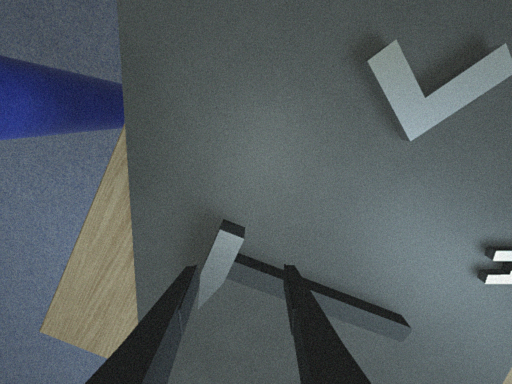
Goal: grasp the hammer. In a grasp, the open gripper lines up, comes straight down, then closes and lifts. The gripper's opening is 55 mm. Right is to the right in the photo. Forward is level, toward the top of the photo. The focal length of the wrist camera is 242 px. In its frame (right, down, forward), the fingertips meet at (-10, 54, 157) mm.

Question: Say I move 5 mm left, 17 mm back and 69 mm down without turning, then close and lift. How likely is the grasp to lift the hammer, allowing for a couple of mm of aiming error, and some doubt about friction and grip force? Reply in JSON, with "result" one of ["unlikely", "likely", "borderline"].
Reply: {"result": "borderline"}
